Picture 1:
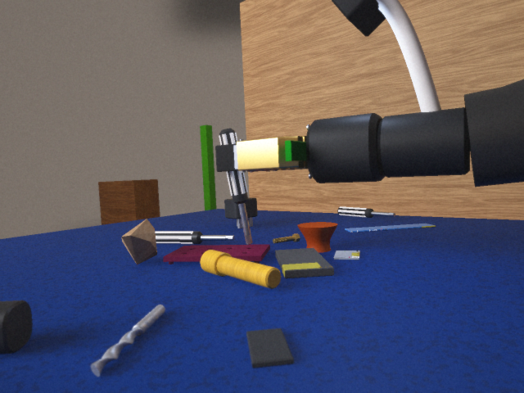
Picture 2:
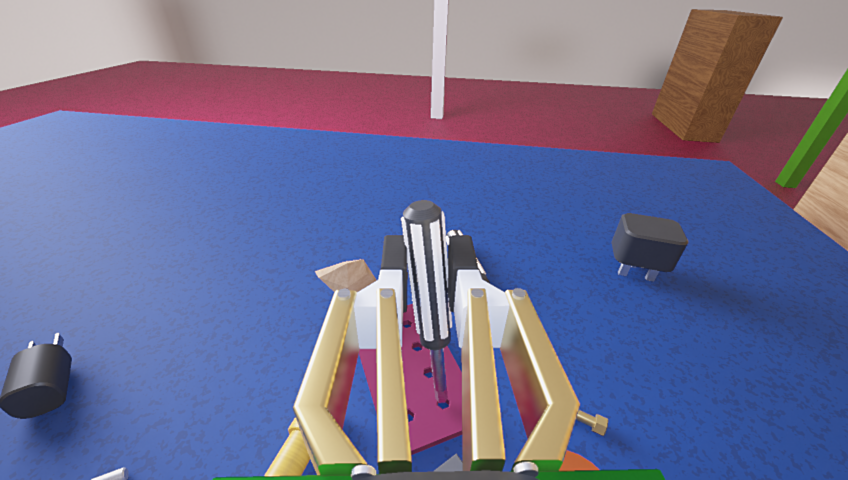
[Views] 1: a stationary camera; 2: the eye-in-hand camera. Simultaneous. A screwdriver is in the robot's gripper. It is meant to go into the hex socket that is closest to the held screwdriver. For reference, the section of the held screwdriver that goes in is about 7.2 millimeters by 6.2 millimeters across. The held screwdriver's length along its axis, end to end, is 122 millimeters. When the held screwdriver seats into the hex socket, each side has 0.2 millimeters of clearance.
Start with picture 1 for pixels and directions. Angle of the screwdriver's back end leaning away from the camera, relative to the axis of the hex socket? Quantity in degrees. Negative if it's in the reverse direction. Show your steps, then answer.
If it were straight, the screwdriver would be seen about 79° from end-on
It's seen about 77° from end-on
Its back end leans 79 - 77 = 2° toward the camera, so its bottom points away from the camera
Answer: -2
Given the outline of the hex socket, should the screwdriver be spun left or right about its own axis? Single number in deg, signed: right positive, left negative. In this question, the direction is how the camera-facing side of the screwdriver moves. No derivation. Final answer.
20
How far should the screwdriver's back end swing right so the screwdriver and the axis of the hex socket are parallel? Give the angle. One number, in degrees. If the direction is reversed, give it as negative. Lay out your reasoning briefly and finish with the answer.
Bottom at [249, 243]
50 mm back along its center line: [240, 197]
If it were straight, that would be at [247, 196]
The difference has a component of 7.0 px left
At about 0.96 px/mm, that's 7.0 / 0.96 = 7.3 mm
Its back end leans asin(7.3 / 50) = 8° that way, so its bottom points right
Answer: 8
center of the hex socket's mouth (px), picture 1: [250, 248]
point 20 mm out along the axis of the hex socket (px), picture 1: [249, 229]
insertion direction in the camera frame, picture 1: [0.05, 1.00, 0.06]
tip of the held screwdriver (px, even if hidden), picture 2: [441, 398]
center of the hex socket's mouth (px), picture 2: [443, 402]
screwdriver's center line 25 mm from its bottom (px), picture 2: [438, 368]
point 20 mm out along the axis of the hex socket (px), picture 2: [445, 382]
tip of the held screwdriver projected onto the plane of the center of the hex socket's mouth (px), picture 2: [441, 402]
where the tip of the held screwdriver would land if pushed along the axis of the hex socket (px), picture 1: [249, 248]
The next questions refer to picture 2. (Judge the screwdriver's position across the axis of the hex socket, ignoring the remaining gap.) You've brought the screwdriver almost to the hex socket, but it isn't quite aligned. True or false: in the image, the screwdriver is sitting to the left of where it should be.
True
